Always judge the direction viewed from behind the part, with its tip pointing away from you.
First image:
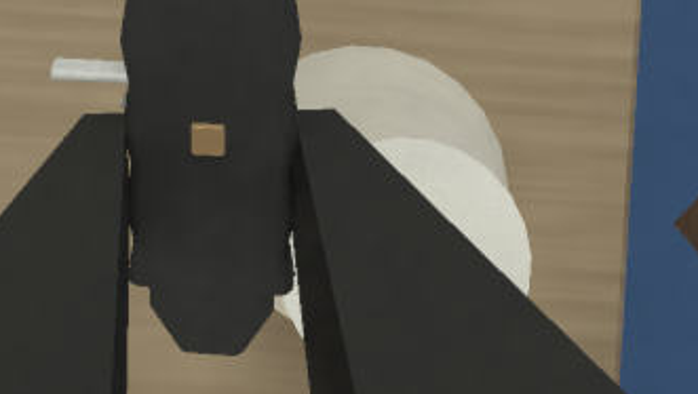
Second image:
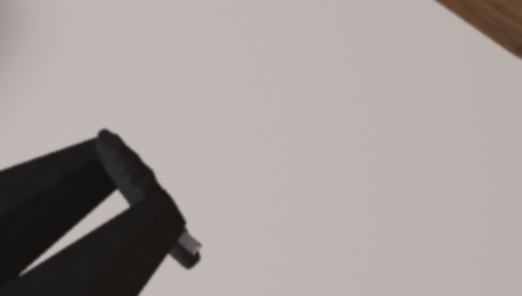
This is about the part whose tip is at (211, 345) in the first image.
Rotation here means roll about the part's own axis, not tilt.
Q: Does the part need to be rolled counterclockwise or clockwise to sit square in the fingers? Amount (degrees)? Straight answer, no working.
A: counterclockwise, 8°
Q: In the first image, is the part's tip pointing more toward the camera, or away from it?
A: away
